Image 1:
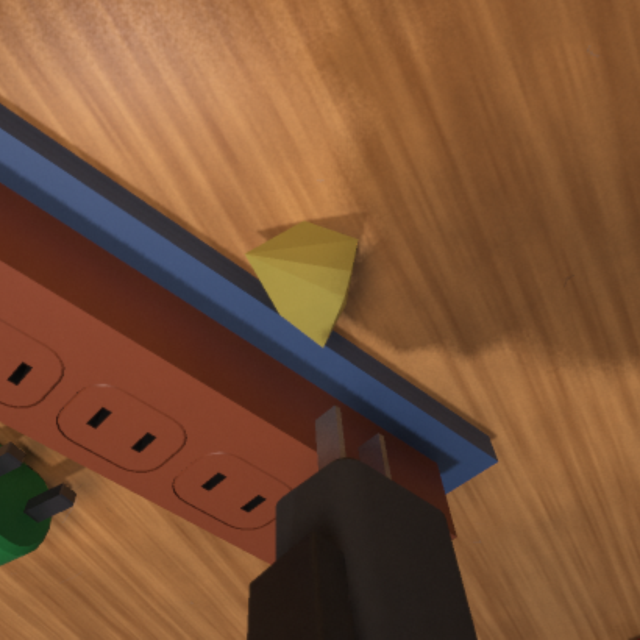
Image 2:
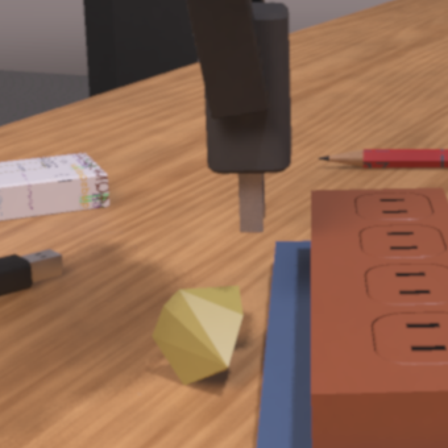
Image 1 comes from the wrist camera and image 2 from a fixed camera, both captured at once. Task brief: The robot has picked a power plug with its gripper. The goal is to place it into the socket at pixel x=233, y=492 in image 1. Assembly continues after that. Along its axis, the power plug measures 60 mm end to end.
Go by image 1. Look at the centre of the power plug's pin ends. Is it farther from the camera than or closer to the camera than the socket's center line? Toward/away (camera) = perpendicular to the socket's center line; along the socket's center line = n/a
Closer

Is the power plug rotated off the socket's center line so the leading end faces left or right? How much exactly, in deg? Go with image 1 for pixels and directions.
0°
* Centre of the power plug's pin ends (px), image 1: (349, 427)
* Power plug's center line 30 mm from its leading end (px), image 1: (368, 576)
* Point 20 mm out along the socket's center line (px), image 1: (227, 578)
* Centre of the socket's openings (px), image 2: (402, 240)
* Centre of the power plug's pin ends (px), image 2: (253, 225)
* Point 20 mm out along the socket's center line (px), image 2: (402, 171)
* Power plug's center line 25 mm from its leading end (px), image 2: (250, 136)
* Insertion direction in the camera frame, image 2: [0.01, 0.97, 0.23]
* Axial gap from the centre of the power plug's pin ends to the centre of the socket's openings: 5.4 mm
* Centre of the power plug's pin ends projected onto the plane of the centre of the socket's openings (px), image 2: (253, 243)
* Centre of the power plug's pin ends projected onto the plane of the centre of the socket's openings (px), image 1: (346, 406)
